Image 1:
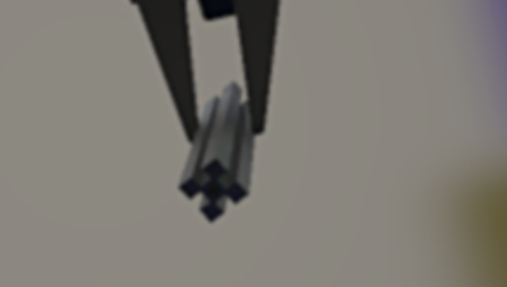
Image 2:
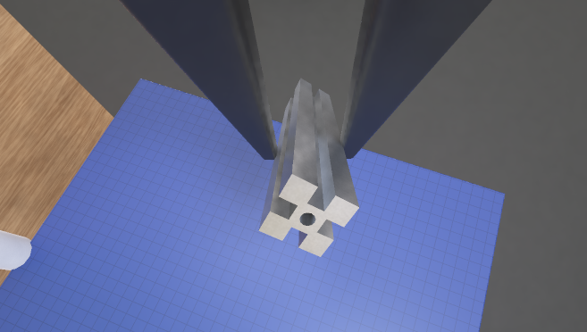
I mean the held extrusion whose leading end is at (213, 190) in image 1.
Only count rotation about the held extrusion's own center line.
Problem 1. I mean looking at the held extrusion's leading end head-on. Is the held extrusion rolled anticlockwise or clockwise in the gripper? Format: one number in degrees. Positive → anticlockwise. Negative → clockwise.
30
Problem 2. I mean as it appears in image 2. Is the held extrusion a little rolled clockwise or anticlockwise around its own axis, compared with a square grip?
Clockwise
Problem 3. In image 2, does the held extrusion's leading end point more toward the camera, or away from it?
Away
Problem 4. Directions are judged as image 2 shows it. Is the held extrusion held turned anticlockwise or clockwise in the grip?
Clockwise
